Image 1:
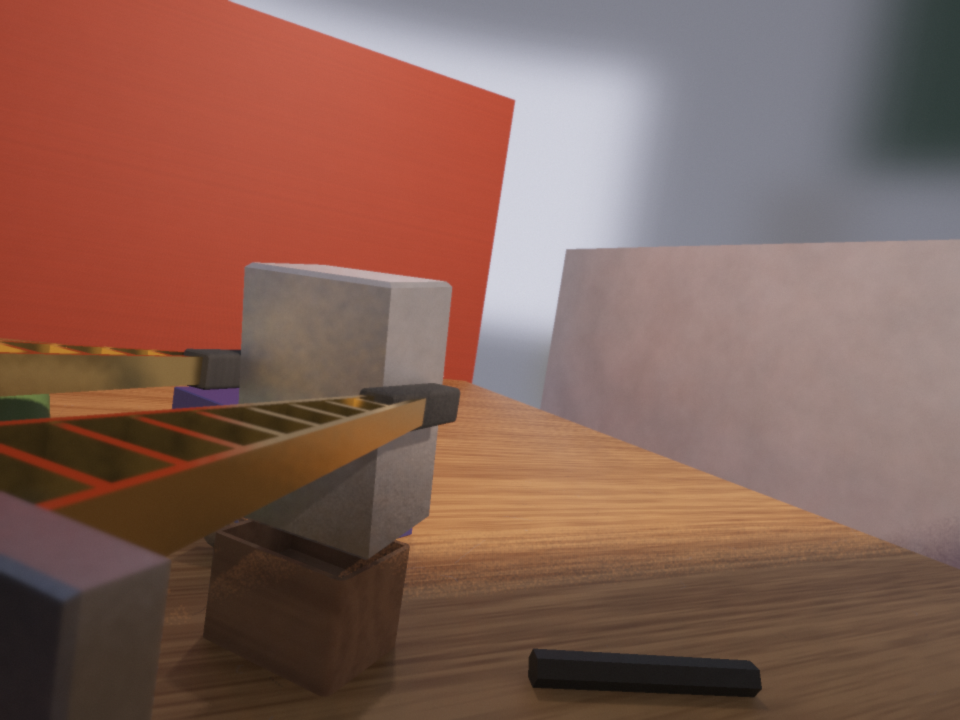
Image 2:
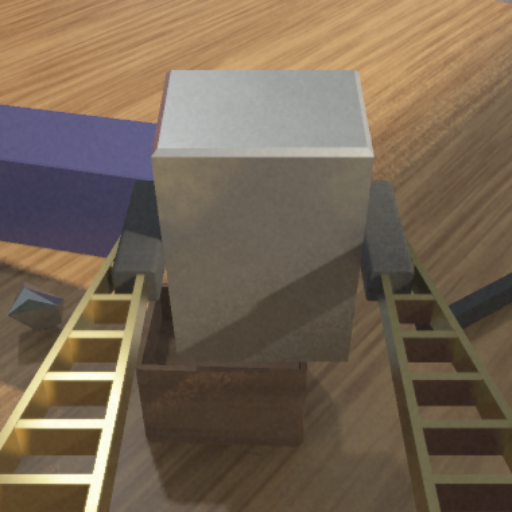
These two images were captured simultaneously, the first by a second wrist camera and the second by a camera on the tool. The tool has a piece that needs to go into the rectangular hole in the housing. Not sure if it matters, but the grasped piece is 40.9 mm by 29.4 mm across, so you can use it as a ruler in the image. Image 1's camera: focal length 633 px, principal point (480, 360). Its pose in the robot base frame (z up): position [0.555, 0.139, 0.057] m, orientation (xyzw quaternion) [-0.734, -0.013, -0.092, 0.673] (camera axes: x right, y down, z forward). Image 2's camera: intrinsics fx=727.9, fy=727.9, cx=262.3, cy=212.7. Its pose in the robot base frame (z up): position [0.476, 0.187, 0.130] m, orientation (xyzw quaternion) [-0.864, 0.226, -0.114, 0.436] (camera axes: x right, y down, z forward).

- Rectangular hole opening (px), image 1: (315, 538)
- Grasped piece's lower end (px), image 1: (334, 518)
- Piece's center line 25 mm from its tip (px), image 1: (341, 427)
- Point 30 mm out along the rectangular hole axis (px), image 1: (329, 435)
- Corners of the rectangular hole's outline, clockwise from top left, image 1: (221, 530), (295, 507), (404, 545), (341, 577)
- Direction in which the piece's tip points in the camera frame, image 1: [-0.11, 0.98, 0.17]
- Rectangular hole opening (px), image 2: (225, 325)
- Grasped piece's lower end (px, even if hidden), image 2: (263, 317)
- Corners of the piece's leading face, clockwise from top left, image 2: (191, 278), (334, 278), (342, 360), (184, 360)
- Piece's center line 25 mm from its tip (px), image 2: (262, 249)
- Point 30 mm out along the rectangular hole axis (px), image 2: (221, 239)
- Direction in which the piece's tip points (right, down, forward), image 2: [0.00, 0.74, 0.67]
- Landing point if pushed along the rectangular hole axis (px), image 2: (263, 346)
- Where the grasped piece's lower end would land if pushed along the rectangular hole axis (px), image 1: (328, 557)
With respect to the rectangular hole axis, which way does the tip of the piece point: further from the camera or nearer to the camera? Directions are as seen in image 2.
Further
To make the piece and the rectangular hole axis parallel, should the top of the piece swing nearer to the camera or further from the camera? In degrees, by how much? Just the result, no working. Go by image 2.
6° further
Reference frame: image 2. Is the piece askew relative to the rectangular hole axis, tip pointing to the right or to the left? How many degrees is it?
0°
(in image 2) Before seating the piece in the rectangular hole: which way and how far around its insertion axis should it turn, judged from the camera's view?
clockwise 2°
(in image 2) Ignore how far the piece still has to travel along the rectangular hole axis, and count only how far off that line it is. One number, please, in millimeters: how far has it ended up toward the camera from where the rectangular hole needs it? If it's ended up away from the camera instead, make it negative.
+8.2 mm
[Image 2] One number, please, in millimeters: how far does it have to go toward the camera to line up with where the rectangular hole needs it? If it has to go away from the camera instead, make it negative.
-8.2 mm
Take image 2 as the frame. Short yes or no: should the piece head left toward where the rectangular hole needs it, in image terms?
Yes
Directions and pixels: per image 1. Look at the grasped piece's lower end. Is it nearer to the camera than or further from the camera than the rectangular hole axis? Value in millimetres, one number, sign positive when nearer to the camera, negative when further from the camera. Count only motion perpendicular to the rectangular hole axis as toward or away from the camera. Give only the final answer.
12.3
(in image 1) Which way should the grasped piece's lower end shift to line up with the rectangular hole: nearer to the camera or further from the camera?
Further
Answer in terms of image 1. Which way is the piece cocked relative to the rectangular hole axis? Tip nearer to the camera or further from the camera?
Further
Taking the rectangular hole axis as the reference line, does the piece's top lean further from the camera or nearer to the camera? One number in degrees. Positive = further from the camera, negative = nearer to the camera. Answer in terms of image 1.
-5
